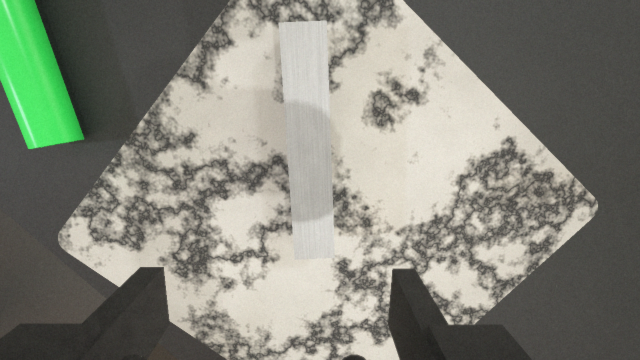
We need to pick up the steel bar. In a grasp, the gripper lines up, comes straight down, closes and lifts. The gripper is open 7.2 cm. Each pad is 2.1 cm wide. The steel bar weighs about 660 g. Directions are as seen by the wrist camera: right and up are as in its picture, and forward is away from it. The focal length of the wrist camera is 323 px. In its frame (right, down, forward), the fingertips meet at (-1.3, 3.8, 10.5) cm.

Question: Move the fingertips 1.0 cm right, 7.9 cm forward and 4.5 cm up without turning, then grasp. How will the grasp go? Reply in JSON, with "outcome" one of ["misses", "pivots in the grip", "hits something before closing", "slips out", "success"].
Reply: {"outcome": "success"}

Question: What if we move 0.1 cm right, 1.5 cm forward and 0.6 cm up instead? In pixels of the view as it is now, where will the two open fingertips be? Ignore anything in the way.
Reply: (189, 265) and (383, 266)

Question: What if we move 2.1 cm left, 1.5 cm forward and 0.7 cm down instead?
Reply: (130, 299) and (326, 300)

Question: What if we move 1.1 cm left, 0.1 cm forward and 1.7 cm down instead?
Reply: (135, 345) and (356, 346)

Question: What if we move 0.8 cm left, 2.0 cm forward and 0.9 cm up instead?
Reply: (171, 254) and (358, 256)

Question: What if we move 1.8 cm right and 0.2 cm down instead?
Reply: (222, 302) and (443, 303)

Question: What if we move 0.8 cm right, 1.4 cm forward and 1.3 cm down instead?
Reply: (207, 316) and (403, 316)
